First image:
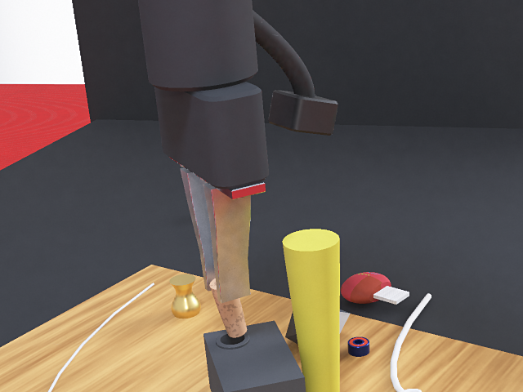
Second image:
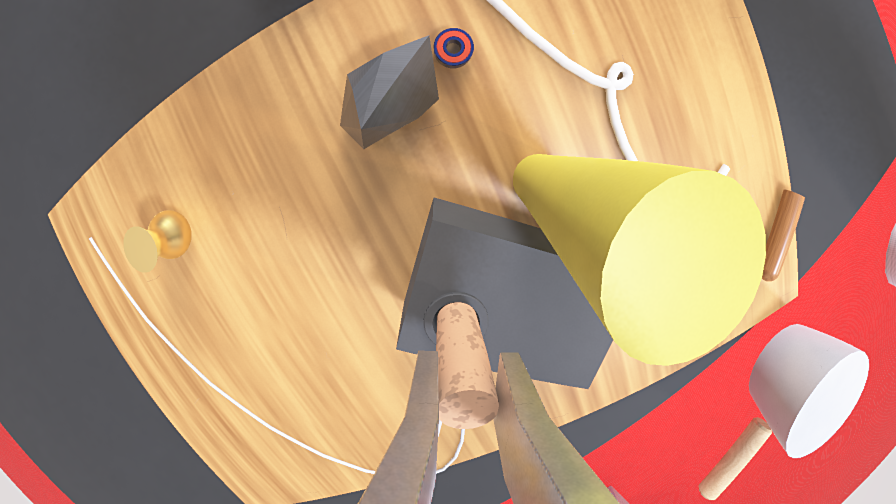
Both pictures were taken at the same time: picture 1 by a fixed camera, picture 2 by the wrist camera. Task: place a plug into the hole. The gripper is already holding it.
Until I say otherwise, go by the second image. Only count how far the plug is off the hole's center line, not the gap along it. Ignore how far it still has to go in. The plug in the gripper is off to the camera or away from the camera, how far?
To the camera, 4.3 mm.
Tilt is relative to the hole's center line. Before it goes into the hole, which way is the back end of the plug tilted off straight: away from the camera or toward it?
The back end is tilted 11° away from the camera.
